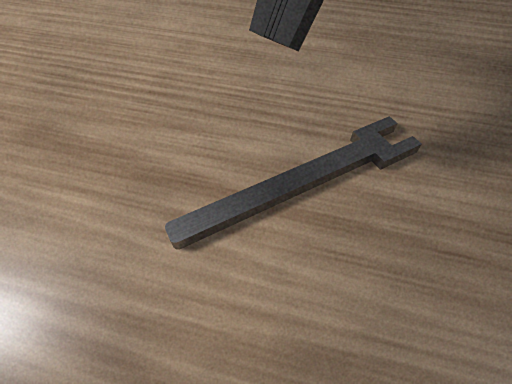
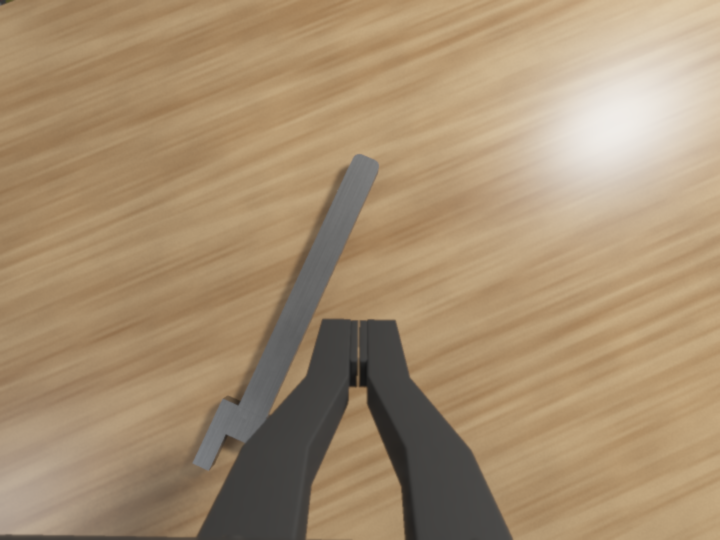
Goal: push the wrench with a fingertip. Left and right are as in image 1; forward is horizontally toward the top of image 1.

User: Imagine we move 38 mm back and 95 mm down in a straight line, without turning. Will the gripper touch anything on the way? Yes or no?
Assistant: Yes
